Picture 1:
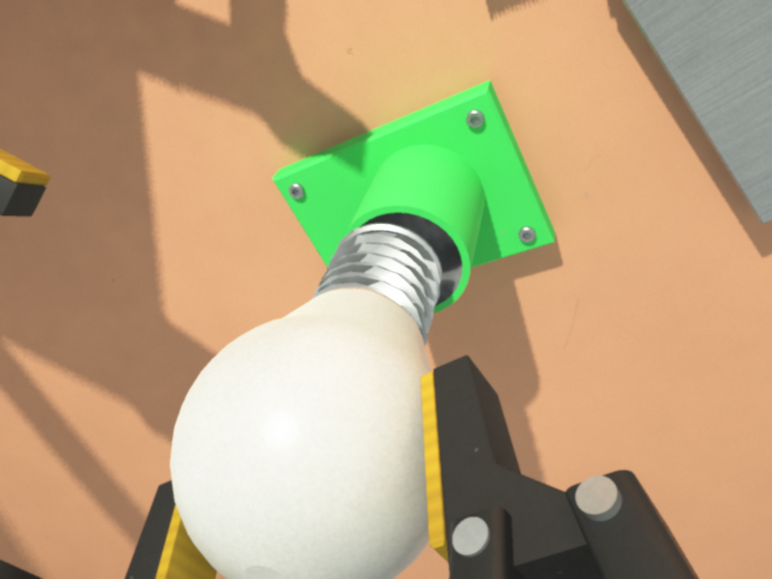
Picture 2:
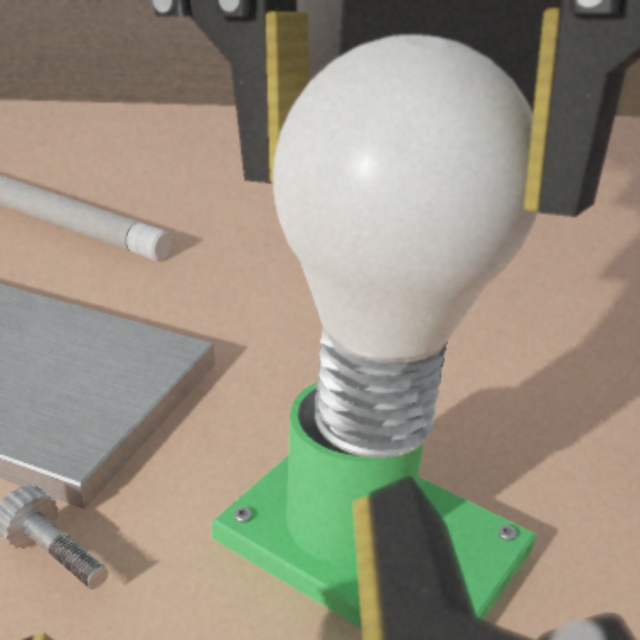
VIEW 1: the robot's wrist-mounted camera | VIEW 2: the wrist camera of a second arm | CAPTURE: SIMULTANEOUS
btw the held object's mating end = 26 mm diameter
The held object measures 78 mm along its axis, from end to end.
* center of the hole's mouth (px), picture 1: (404, 263)
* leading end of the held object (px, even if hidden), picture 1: (389, 268)
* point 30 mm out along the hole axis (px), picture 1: (374, 347)
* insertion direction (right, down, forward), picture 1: [0.21, -0.57, 0.79]
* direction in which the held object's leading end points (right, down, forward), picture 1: [0.23, -0.59, 0.78]
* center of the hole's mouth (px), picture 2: (358, 415)
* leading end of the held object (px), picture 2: (372, 421)
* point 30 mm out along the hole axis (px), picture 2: (370, 297)
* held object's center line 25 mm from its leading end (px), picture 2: (385, 324)
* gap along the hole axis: 0.4 mm
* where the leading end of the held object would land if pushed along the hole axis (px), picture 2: (372, 423)
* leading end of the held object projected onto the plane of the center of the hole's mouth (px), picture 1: (389, 267)
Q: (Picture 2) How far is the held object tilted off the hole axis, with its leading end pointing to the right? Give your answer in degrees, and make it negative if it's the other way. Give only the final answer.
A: -1.1
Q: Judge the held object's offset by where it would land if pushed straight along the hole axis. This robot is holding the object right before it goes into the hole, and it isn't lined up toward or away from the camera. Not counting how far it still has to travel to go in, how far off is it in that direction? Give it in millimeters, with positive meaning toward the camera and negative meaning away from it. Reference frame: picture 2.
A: +2.0 mm
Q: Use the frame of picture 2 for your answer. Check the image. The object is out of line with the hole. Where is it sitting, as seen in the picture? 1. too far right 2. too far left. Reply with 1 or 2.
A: 1
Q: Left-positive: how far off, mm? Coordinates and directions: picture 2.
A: -3.2 mm
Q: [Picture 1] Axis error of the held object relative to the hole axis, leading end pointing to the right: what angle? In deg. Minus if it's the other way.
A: +0.3
